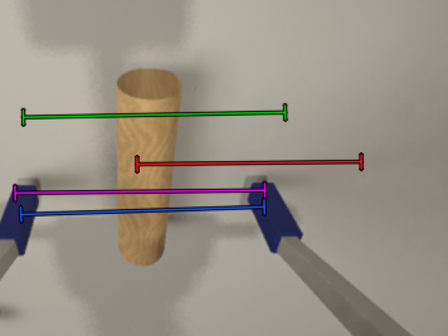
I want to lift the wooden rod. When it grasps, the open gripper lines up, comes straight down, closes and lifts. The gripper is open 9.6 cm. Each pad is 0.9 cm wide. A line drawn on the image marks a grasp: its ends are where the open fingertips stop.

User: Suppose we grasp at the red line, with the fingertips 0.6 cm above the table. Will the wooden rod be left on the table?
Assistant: Yes
